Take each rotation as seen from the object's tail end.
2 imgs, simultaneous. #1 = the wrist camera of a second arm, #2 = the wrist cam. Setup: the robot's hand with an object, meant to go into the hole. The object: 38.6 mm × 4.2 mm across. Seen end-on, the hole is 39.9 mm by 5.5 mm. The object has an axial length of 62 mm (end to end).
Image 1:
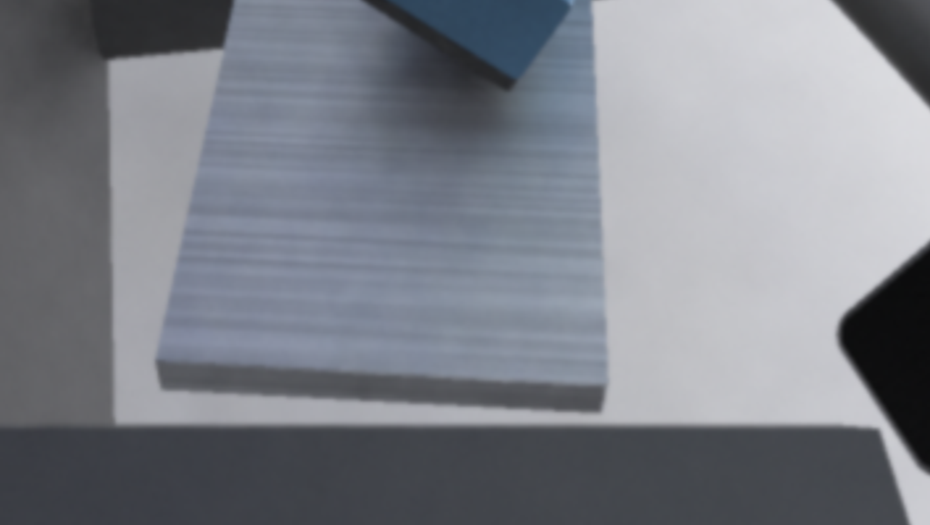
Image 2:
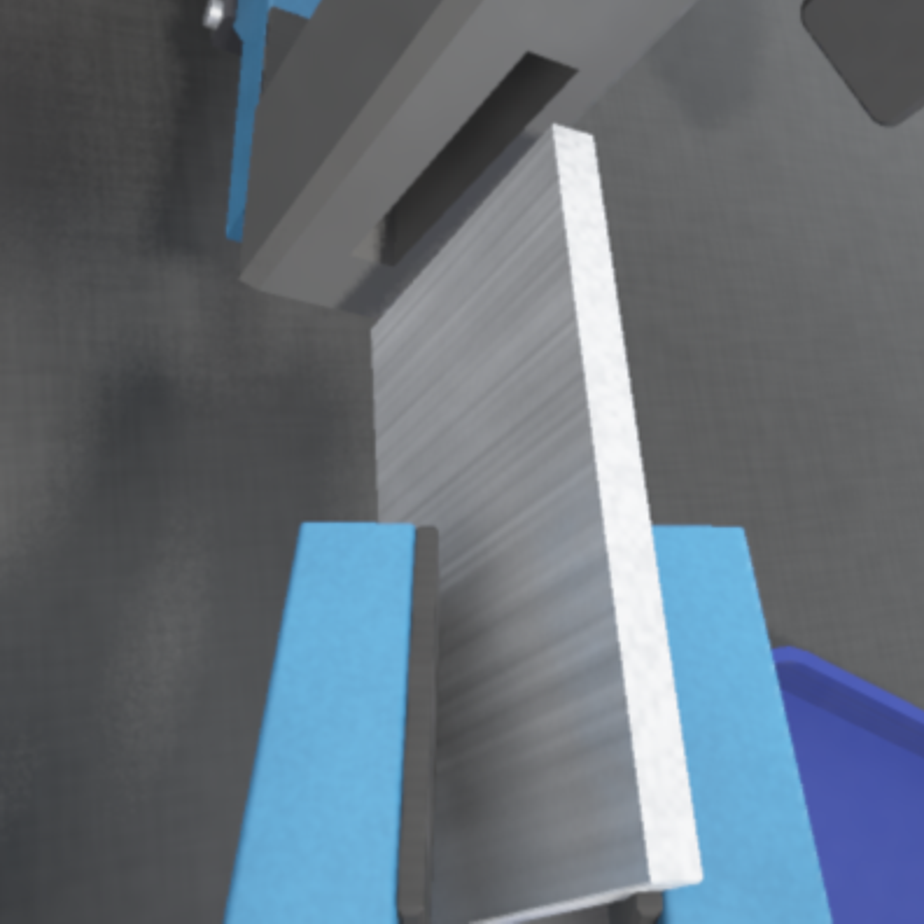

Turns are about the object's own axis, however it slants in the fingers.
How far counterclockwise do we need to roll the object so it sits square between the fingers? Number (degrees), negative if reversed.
28
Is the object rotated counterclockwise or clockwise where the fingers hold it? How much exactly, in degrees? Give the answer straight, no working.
Clockwise, 28°
